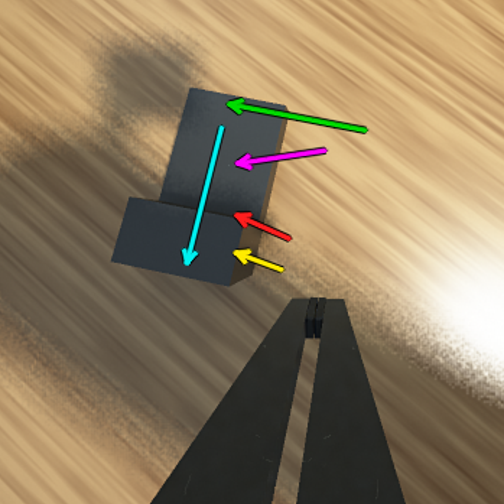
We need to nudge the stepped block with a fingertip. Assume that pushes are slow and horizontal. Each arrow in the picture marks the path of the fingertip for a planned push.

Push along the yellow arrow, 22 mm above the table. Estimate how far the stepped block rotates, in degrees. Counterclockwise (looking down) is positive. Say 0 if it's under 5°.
-14
